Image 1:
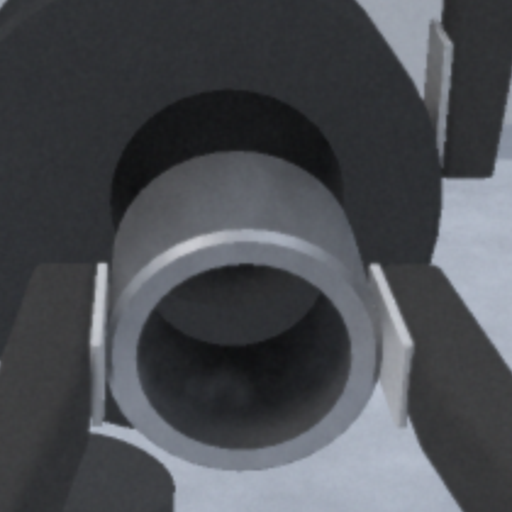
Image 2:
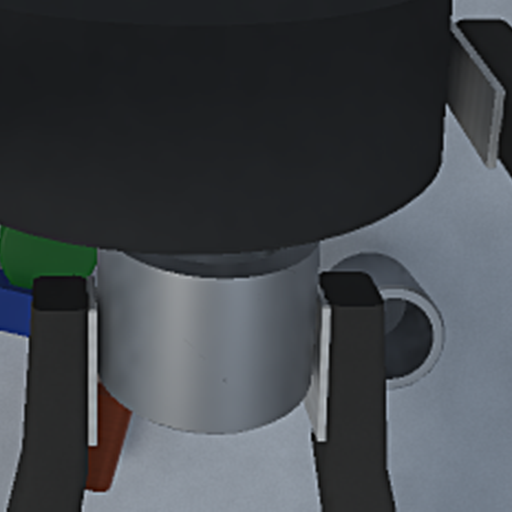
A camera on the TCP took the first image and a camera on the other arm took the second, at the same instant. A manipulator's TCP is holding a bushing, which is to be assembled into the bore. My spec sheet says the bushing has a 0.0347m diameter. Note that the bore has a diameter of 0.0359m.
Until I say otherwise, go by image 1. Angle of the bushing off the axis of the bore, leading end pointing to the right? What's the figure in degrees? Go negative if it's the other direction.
1

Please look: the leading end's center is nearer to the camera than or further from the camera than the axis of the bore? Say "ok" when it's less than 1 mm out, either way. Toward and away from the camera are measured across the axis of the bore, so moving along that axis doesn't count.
further

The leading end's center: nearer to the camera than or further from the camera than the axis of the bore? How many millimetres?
3.5 mm further
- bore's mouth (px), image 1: (227, 201)
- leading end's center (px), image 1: (233, 264)
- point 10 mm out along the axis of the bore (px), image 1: (231, 227)
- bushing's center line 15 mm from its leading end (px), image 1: (239, 315)
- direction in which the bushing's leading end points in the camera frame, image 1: [0.02, -0.39, 0.92]
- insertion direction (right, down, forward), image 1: [0.00, -0.35, 0.94]
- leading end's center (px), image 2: (208, 218)
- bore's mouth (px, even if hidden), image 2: (212, 136)
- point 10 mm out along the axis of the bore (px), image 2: (211, 198)
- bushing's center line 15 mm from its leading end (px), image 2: (204, 304)
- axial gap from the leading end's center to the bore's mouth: 15.1 mm
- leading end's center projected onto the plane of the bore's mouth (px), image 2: (210, 127)
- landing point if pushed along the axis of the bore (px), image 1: (227, 222)
